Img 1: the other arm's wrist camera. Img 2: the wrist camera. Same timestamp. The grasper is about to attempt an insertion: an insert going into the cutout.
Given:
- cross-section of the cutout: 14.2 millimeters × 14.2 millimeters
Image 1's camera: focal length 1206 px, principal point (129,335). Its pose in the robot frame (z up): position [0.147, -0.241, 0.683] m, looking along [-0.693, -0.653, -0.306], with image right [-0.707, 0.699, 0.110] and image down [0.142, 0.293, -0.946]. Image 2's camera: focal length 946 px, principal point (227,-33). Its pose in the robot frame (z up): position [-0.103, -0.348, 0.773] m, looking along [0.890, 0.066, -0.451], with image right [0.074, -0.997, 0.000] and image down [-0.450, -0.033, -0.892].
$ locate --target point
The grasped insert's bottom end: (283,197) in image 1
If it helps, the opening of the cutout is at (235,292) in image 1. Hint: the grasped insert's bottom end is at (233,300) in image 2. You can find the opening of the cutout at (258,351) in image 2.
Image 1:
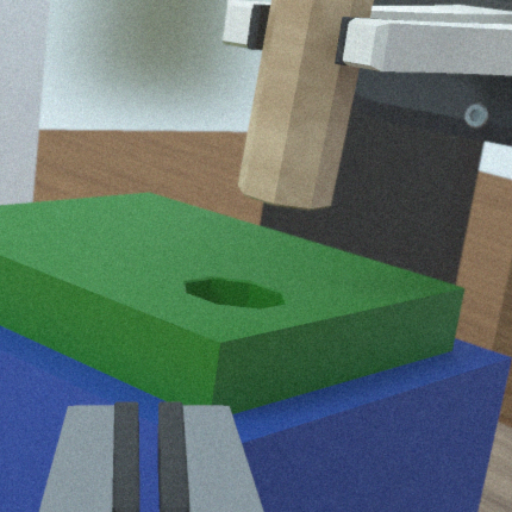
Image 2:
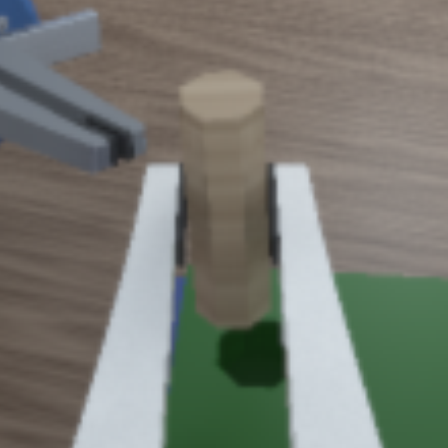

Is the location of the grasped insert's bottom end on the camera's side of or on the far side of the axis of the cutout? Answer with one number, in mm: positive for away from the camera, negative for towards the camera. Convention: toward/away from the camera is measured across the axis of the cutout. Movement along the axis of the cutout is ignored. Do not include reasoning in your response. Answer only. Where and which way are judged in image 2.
-2.3
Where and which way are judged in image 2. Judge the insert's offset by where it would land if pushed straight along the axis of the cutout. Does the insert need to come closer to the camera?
No.
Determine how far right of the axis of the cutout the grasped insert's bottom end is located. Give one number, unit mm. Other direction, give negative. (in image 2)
-4.2
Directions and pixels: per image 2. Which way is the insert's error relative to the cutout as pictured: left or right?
Left
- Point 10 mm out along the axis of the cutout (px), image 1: (244,224)
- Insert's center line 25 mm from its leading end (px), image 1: (319,14)
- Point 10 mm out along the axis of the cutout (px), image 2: (258,310)
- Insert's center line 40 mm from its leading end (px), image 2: (221,101)
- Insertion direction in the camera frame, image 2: [0.00, 0.89, 0.45]
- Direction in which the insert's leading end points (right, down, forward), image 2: [0.05, 0.89, 0.45]
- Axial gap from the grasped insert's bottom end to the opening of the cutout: 14.6 mm
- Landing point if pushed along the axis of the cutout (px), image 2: (233,361)
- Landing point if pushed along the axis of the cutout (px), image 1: (268,297)
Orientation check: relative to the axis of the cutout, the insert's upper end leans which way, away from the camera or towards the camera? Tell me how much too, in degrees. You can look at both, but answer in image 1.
Towards, 2°
